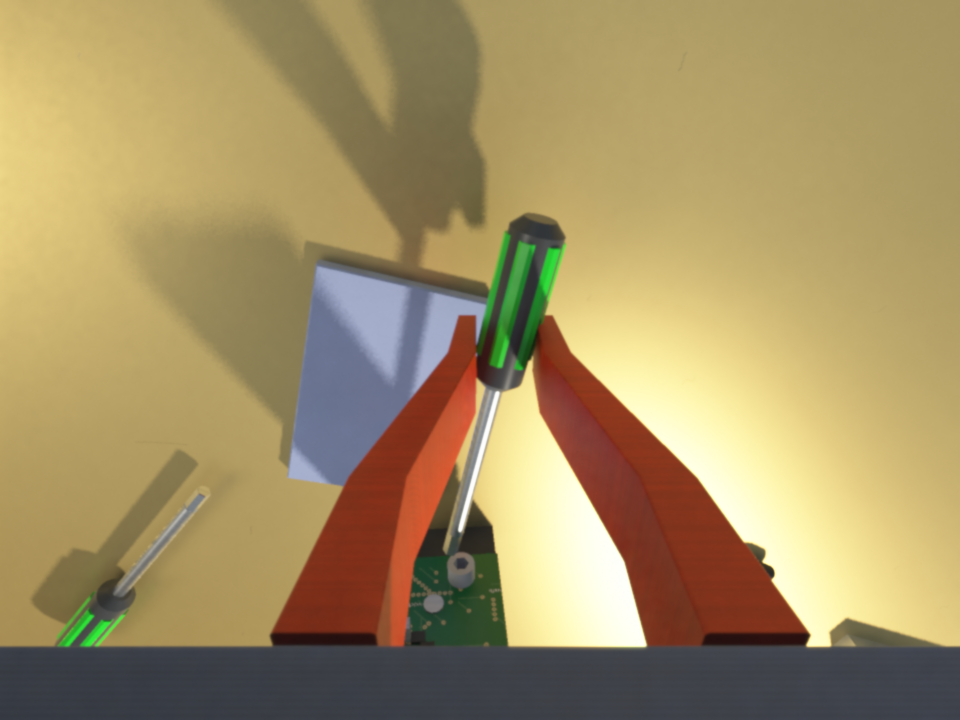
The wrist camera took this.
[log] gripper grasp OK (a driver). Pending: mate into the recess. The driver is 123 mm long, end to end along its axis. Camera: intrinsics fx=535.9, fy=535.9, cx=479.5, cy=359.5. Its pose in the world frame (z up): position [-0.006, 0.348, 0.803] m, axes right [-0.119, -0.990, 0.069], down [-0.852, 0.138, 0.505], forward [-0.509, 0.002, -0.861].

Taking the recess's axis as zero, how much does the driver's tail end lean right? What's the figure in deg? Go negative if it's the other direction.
12

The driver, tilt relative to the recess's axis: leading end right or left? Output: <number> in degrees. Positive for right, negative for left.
-12

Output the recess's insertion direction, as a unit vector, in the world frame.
[-0.99, 0.12, 0.00]

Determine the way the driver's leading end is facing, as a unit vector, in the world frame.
[-0.94, 0.33, 0.00]

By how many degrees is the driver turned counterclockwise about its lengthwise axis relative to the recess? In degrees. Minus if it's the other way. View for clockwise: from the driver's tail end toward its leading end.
-4

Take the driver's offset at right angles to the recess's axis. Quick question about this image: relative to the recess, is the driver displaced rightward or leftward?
It's displaced leftward.

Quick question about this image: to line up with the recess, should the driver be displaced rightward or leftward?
It should be displaced rightward.

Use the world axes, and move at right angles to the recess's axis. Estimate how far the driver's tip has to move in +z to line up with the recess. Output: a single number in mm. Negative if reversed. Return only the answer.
0.1

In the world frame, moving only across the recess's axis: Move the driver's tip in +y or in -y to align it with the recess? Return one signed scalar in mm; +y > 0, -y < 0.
-3.7

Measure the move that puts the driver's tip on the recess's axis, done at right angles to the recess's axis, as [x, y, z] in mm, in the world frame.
[-0.5, -3.7, 0.1]
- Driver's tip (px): x=450, y=550
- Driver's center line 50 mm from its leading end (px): x=479, y=443
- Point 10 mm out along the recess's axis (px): x=460, y=544
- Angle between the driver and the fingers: 90 deg
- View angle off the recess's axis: 39 deg
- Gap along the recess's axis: 7.0 mm
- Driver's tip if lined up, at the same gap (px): x=460, y=550
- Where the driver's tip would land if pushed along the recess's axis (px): x=450, y=563
